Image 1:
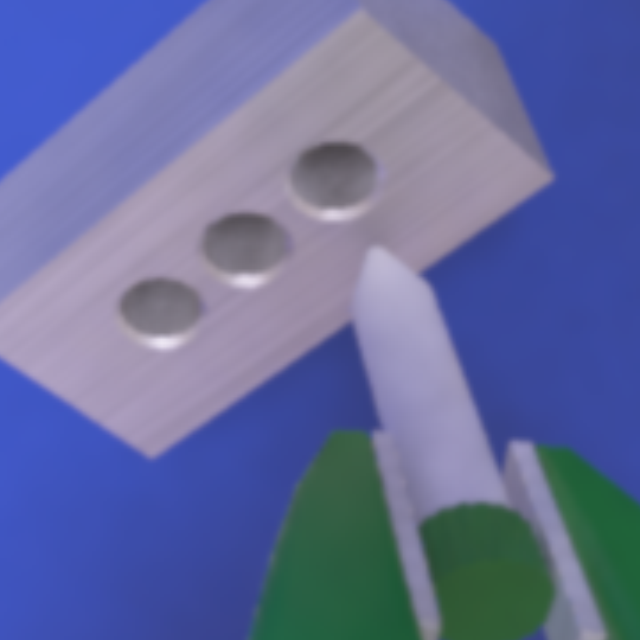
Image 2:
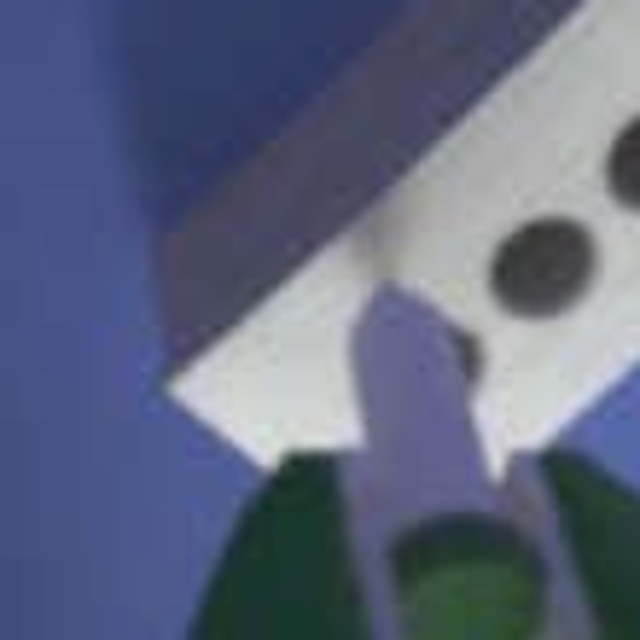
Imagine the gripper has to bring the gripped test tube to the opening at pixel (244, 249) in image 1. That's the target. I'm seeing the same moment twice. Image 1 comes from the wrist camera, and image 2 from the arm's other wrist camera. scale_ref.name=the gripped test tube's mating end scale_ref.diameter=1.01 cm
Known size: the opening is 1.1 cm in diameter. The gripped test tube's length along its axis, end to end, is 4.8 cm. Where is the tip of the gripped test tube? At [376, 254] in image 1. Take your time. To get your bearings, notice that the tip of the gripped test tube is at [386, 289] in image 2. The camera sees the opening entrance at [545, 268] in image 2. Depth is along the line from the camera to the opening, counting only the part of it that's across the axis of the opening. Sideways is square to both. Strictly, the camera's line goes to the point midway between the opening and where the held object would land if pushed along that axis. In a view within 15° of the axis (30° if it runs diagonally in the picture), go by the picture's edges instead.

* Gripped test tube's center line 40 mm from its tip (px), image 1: [463, 526]
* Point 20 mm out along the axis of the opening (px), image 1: [255, 371]
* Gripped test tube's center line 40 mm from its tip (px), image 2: [447, 552]
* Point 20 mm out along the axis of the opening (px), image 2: [603, 372]
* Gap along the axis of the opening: 1.3 mm
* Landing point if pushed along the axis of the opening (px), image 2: [384, 283]
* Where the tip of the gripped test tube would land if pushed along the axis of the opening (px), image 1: [374, 247]

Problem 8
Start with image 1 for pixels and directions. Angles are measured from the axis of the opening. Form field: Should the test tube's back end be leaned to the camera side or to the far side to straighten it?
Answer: The back end should be leaned 2° to the far side.

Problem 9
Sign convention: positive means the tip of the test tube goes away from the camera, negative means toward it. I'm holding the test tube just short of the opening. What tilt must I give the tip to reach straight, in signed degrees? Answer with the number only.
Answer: -2

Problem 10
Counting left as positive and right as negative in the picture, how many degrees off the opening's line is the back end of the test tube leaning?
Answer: -4°

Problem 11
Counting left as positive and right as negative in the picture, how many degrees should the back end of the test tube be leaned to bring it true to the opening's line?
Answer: 4°

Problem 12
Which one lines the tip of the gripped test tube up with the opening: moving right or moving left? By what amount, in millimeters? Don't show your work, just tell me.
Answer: Left, 16.6 mm
